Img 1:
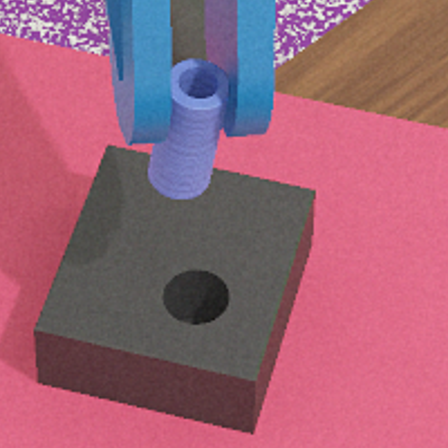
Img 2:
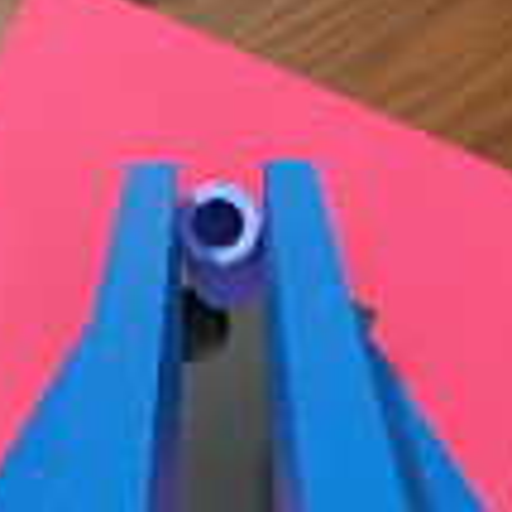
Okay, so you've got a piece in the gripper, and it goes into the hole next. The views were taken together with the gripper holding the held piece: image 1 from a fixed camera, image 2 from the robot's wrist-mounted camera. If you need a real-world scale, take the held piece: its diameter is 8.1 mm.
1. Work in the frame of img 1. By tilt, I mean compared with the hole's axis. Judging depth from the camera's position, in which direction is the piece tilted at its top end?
Toward the camera's position
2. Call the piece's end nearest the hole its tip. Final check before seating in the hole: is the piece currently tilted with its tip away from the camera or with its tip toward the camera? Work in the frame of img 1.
It is tilted with its tip 2° away from the camera.
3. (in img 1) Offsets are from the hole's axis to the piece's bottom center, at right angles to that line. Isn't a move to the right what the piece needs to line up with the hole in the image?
Yes
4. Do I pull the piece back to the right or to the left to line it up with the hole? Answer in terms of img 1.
right
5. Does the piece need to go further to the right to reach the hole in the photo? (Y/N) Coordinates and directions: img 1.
Y
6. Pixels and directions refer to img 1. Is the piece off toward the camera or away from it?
toward
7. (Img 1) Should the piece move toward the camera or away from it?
away
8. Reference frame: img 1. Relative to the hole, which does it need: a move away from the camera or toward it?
away
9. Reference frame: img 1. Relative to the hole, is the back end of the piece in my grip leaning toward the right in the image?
Yes
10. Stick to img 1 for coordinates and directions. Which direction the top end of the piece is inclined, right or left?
It is inclined to the right.
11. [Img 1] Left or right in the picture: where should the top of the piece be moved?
Left
